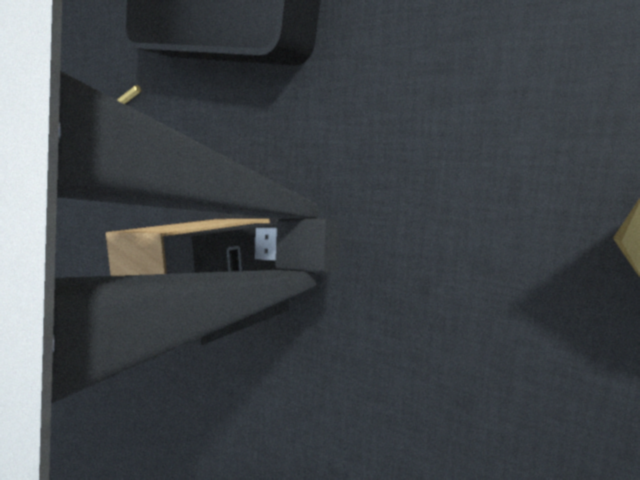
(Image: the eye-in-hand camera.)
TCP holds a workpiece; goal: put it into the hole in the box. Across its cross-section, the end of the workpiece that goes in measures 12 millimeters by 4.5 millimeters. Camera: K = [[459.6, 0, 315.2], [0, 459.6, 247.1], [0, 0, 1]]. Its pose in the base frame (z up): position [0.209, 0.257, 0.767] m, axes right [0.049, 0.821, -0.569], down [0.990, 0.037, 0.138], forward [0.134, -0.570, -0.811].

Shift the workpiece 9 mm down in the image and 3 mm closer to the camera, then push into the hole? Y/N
No. Twist the workpiece 9° counterclockwise, as seen from its back end. Then make that move, and guide it straight in.

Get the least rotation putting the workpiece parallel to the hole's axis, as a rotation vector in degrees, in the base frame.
[0, 0, 0]

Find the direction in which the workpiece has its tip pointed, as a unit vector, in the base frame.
[0.01, -1.00, 0.00]

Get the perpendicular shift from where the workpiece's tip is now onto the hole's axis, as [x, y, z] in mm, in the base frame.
[8.0, 0.1, 4.8]

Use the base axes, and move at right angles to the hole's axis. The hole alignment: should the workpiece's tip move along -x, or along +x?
+x

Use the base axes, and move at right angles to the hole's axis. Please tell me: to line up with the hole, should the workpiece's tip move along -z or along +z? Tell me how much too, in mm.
5 mm +z

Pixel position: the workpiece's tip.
(259, 243)

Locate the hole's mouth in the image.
(234, 265)

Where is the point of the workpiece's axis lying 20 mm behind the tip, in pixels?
(300, 245)

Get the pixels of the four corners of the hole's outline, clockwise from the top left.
(228, 250), (237, 248), (240, 279), (231, 281)

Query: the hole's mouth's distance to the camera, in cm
18.2 cm

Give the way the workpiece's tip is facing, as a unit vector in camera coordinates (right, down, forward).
[-0.82, -0.03, 0.57]

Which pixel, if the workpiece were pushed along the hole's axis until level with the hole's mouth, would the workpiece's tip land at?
(241, 243)
